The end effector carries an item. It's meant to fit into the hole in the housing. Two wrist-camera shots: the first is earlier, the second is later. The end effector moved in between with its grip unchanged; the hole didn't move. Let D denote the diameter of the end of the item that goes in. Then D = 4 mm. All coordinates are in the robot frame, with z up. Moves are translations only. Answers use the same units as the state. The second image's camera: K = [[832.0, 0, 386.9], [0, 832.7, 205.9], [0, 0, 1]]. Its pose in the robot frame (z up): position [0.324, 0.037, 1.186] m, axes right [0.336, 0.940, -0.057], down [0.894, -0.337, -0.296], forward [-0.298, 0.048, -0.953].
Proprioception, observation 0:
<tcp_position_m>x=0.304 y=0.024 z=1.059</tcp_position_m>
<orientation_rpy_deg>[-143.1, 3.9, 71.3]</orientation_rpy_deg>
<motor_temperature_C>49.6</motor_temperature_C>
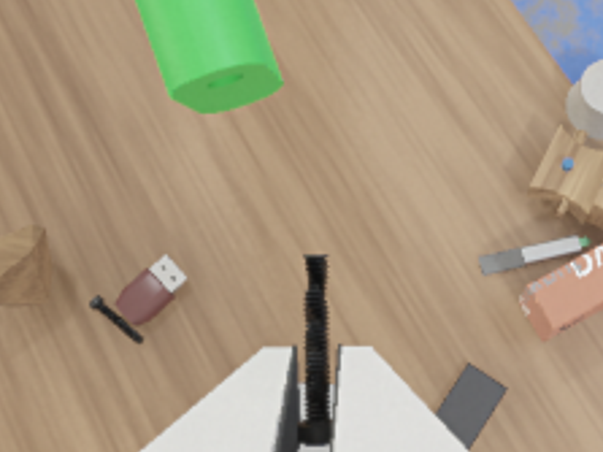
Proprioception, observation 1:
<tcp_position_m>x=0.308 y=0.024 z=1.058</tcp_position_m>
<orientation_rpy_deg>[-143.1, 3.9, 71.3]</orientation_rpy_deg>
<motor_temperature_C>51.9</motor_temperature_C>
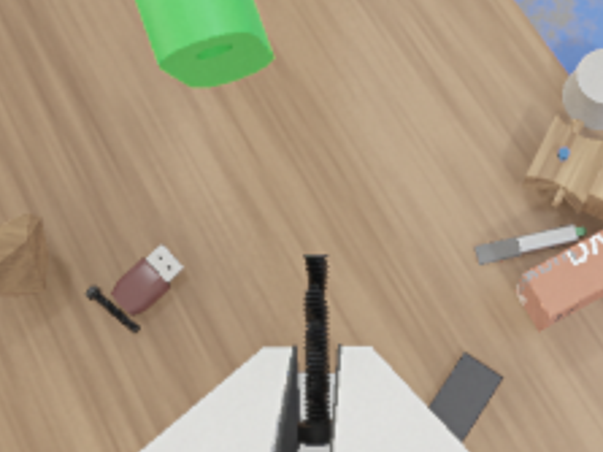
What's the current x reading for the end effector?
0.308 m
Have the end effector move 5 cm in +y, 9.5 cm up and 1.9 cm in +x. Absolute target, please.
x=0.327 y=0.074 z=1.153
